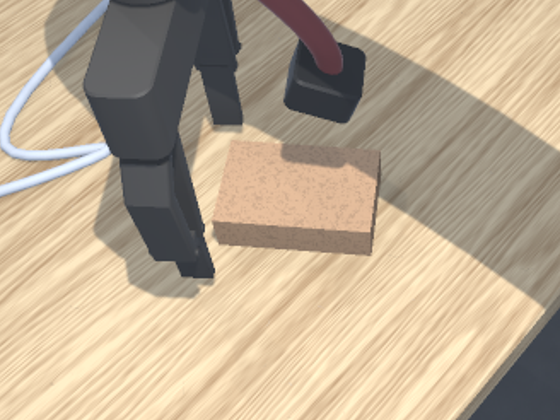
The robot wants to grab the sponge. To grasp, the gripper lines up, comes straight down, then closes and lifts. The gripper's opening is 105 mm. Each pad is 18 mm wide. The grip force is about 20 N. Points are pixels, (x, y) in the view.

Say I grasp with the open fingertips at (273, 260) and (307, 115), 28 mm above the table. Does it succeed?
No.
